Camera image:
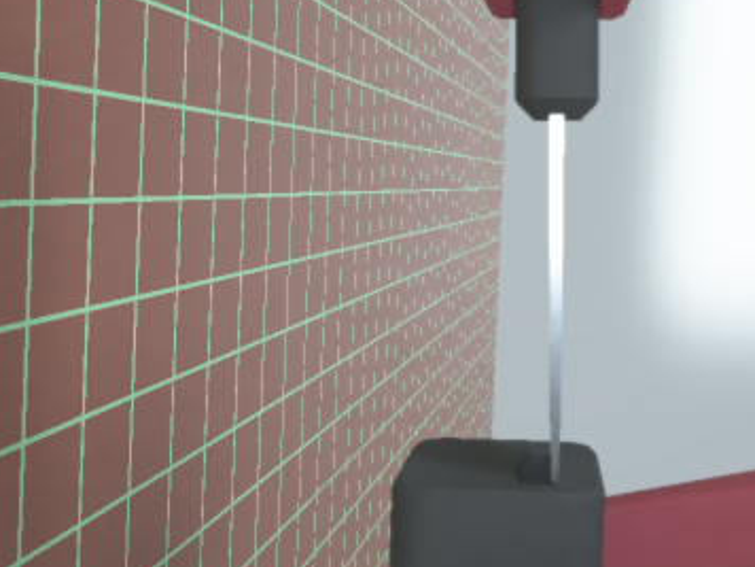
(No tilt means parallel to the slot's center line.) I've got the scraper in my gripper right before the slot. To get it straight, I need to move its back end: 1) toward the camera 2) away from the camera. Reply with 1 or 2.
2
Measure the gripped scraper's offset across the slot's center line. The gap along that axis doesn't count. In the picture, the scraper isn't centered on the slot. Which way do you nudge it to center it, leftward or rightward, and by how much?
Leftward, 2.4 mm
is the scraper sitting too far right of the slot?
yes
